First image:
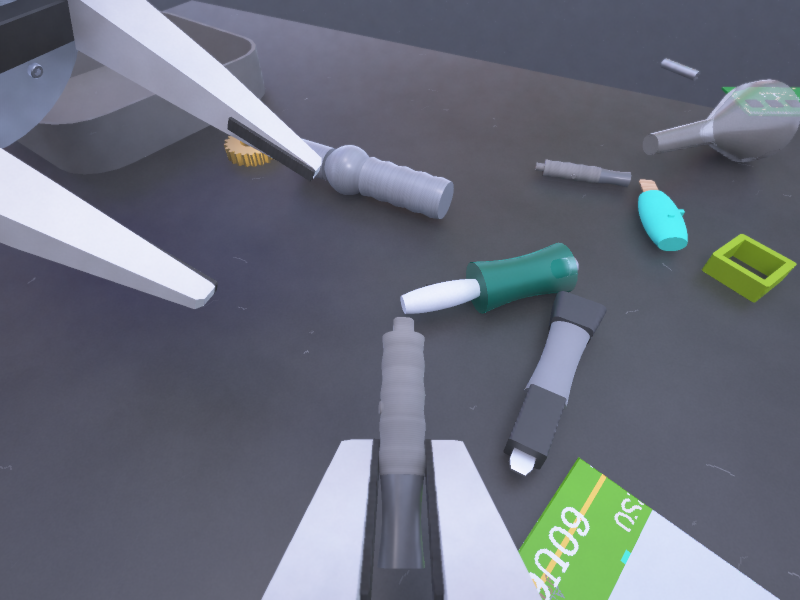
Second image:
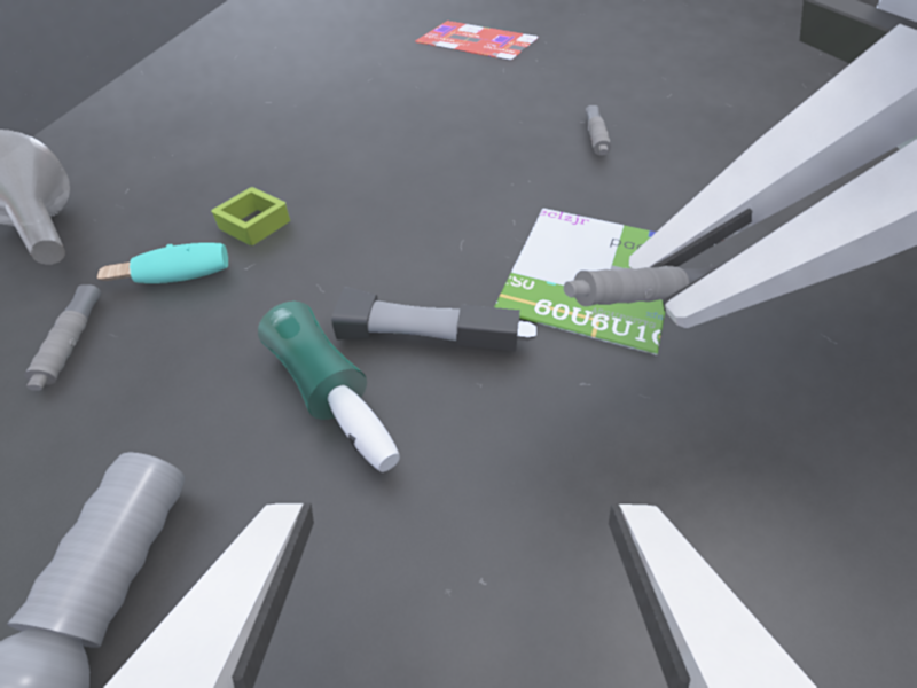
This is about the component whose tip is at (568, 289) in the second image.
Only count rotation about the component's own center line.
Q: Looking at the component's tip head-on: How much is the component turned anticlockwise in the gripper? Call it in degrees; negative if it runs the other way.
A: 12
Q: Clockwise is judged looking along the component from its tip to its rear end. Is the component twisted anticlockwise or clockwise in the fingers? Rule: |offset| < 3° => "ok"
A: anticlockwise
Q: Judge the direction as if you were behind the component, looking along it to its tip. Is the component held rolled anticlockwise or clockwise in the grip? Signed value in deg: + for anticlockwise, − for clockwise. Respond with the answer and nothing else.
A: -12
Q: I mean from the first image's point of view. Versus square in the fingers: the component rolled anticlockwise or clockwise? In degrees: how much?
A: clockwise, 12°
